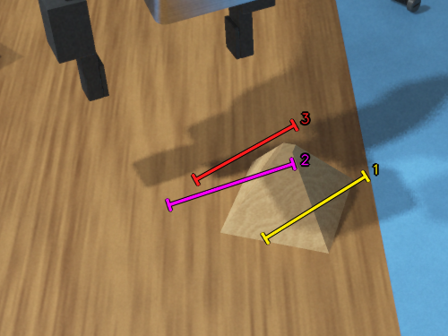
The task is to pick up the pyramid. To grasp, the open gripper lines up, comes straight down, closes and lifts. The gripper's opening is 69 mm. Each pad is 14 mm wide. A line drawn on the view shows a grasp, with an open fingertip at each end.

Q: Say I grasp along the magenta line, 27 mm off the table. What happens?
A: A finger hits the pyramid on the way in.
